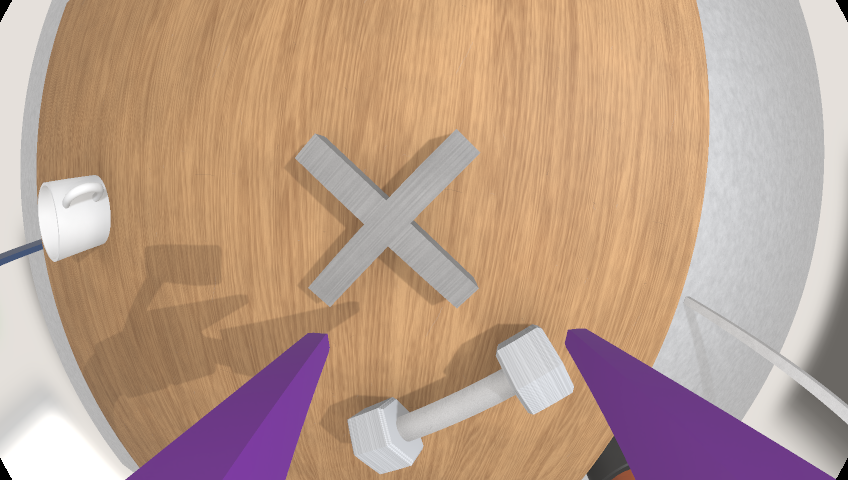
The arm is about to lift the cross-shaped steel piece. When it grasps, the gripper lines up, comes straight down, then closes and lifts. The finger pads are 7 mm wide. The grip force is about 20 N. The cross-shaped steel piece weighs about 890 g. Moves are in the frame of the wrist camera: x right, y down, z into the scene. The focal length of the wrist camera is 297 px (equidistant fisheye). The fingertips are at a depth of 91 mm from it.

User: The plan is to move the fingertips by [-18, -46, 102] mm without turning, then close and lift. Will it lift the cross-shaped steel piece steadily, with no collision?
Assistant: Yes
